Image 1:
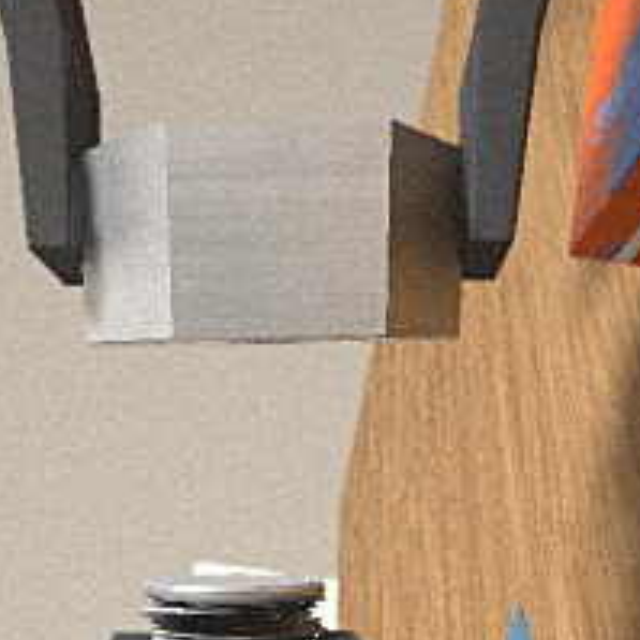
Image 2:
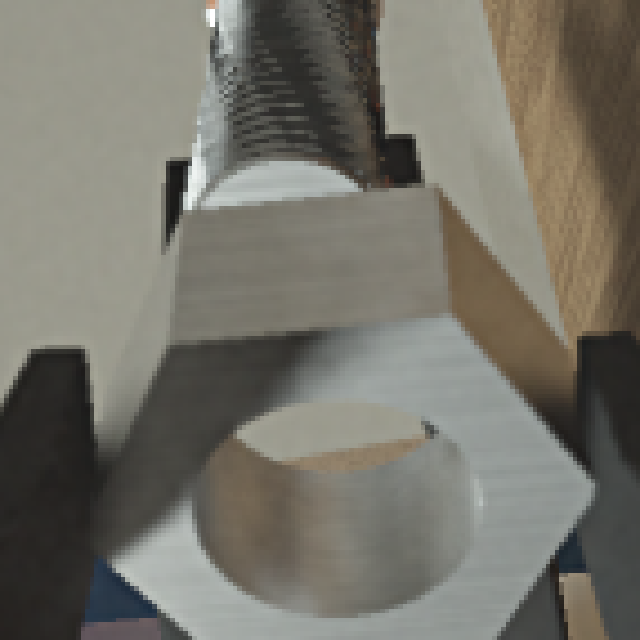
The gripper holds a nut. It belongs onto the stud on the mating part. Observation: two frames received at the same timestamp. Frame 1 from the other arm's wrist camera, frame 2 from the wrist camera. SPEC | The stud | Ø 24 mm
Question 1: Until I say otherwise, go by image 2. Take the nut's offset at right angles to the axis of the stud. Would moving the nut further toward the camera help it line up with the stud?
No
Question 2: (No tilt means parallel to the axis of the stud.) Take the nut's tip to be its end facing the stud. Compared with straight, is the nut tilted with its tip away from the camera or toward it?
It's tilted with its tip toward the camera.
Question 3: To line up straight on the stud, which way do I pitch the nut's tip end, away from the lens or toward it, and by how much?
Away from the lens, 6°
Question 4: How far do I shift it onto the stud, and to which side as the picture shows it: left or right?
4.7 mm to the left
